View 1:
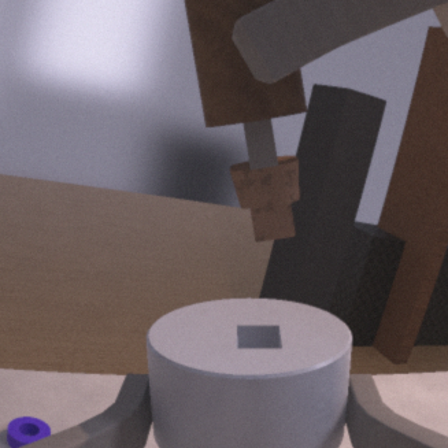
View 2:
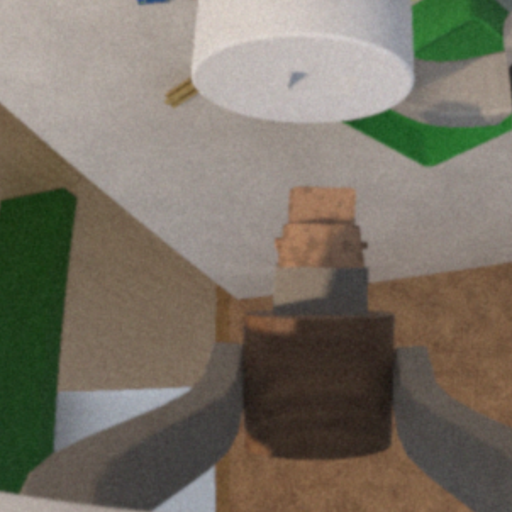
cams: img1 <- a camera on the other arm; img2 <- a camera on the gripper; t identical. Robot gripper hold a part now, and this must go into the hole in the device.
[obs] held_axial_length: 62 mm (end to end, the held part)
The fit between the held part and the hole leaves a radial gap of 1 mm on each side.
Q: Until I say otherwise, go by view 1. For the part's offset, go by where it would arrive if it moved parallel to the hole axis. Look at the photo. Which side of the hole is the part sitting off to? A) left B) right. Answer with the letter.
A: B
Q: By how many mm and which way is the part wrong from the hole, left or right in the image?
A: 3.9 mm right
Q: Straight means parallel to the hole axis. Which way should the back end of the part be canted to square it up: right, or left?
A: It should be canted right.
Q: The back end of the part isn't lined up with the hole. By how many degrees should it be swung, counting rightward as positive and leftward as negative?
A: +9°
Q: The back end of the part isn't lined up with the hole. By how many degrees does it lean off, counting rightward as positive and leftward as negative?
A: -9°
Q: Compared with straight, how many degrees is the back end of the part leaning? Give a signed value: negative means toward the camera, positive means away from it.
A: -2°
